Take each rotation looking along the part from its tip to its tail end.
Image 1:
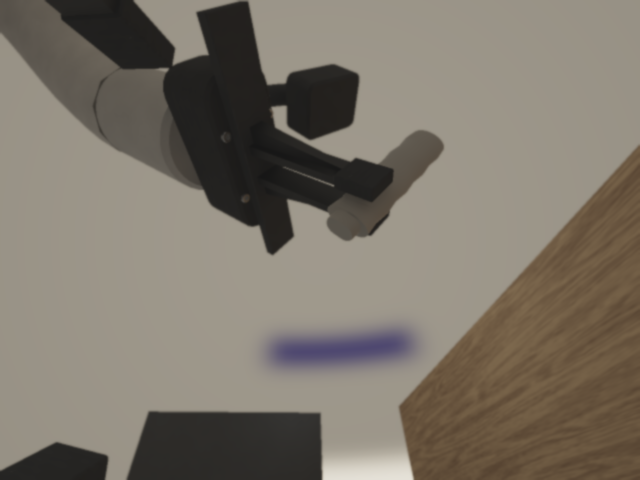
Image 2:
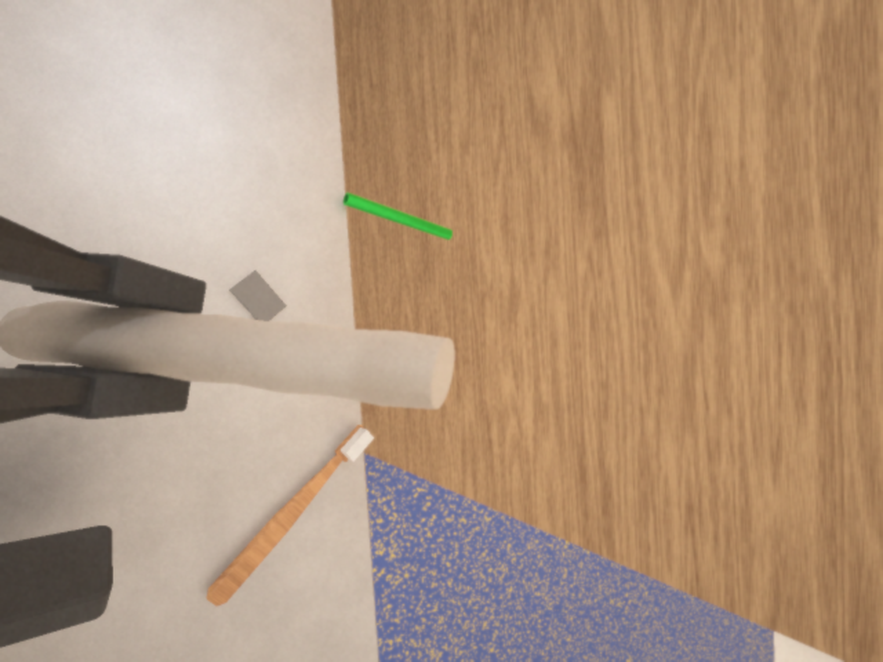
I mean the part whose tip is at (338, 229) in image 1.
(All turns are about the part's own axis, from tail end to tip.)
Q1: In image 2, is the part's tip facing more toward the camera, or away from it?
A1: away

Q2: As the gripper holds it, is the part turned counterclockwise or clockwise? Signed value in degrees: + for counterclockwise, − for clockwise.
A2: -15
